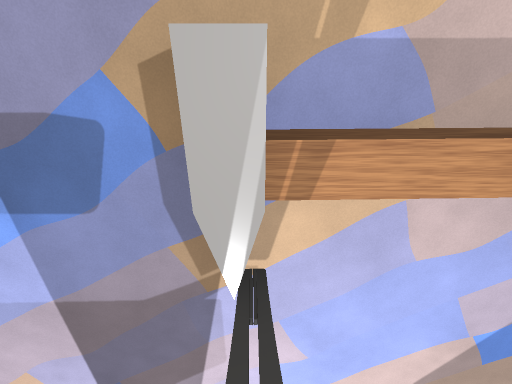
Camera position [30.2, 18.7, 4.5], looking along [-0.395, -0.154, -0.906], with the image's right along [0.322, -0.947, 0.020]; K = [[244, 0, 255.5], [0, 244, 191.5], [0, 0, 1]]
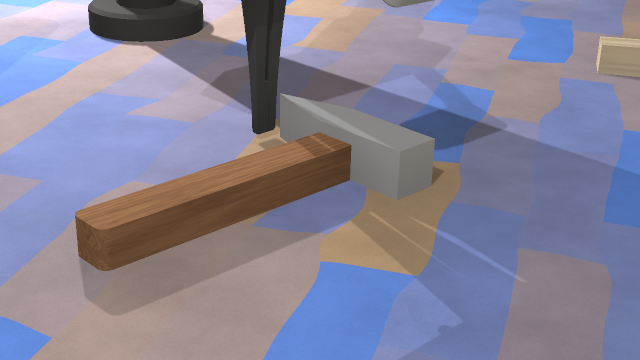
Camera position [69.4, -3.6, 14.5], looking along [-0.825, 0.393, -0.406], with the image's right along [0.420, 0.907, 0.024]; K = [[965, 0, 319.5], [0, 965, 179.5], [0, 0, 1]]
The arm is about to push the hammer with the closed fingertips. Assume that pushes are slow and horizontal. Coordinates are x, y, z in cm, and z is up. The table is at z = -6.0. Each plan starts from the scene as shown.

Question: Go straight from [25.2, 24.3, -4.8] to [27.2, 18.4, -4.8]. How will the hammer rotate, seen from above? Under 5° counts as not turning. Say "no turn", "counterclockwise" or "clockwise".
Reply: no turn

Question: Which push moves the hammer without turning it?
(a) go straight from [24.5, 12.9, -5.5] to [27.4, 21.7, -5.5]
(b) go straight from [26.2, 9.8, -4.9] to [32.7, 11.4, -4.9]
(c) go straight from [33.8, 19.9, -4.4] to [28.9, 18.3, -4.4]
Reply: (c)

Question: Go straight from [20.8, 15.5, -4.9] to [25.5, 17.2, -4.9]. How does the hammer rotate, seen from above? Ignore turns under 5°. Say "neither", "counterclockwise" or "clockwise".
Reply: clockwise

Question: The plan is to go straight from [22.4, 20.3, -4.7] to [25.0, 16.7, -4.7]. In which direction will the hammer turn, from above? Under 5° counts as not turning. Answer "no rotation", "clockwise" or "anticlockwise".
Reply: anticlockwise
